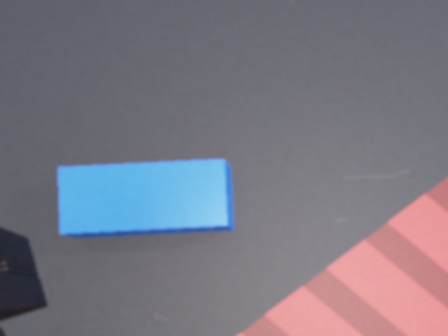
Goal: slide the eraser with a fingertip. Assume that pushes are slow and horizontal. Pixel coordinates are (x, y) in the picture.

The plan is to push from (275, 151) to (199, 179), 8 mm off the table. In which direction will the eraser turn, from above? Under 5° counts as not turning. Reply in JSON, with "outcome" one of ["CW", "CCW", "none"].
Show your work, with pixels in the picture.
In the picture, it goes mostly left.
The center of mass is at (148, 199).
The push's line passes through the center of mass.
Pushing left, through the center of mass, slides it with almost no turn.
Answer: {"outcome": "none"}
